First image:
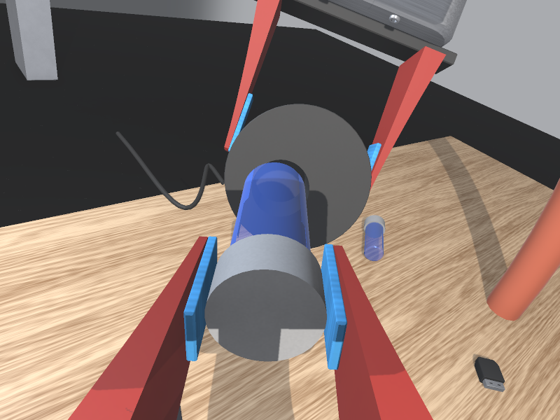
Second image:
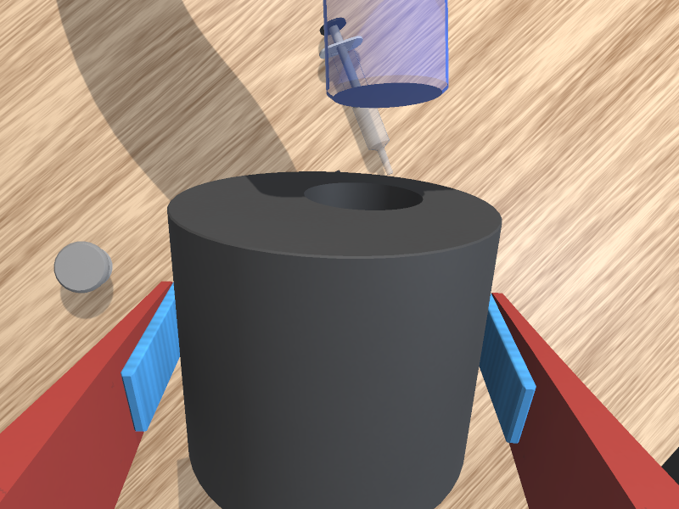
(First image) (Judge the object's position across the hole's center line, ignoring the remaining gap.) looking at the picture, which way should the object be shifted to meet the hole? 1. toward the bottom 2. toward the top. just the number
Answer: 1
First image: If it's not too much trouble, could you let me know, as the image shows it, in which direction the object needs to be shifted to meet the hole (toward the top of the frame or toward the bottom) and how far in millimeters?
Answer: Toward the bottom of the frame, 3.1 mm
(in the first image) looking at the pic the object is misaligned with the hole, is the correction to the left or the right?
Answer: to the right
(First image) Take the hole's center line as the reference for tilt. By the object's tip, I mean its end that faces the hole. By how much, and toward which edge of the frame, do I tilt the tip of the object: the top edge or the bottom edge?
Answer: 15° toward the bottom edge
